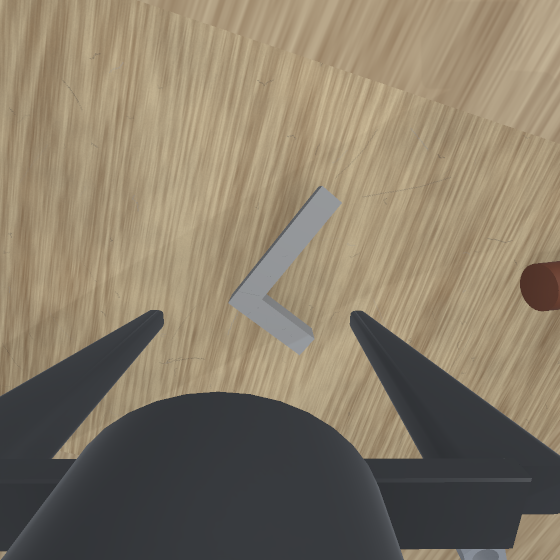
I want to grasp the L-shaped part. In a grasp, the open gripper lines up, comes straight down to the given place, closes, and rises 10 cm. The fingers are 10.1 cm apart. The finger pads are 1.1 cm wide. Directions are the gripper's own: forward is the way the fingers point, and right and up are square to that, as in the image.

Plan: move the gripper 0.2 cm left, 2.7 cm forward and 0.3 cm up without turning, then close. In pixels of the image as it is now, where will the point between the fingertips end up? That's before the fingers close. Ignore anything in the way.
[256, 298]

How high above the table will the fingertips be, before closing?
1.1 cm

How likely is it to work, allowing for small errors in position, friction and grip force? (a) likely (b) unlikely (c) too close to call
c
